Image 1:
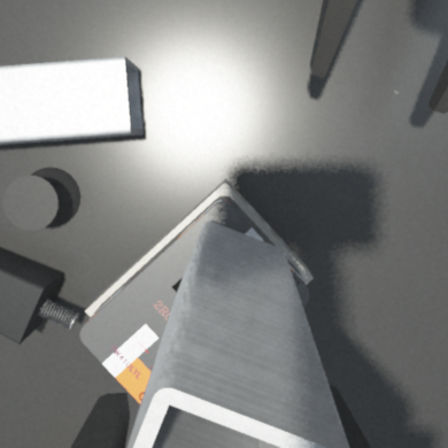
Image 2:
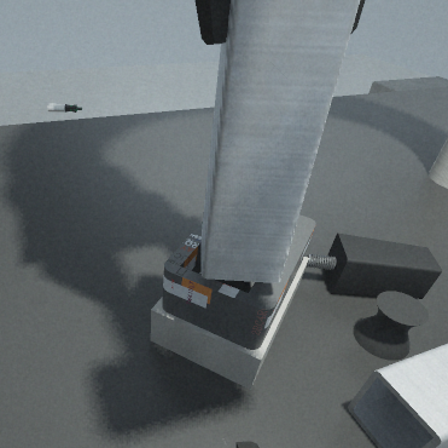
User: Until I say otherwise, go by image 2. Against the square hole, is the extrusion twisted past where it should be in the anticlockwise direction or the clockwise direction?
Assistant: anticlockwise

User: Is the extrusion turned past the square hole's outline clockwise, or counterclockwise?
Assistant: counterclockwise

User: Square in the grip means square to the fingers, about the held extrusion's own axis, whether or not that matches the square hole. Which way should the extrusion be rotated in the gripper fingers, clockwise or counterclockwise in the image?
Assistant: Counterclockwise

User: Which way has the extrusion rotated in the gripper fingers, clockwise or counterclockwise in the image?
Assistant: Clockwise

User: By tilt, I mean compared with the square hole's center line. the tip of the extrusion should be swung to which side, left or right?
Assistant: left

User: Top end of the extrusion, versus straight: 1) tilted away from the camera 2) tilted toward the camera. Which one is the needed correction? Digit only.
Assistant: 2

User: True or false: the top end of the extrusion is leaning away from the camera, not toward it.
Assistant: True

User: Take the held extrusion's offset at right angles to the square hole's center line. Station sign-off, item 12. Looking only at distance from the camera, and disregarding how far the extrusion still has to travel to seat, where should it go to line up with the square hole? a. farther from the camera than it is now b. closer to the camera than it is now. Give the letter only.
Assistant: a

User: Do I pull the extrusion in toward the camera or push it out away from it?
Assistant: Push it out away from the camera, 6.1 mm.

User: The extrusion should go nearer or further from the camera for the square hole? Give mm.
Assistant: Further, 6.1 mm.

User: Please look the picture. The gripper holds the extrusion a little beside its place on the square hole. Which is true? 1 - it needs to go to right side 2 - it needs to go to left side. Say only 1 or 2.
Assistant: 2

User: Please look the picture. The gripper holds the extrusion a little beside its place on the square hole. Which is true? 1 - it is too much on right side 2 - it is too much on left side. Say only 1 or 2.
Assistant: 1
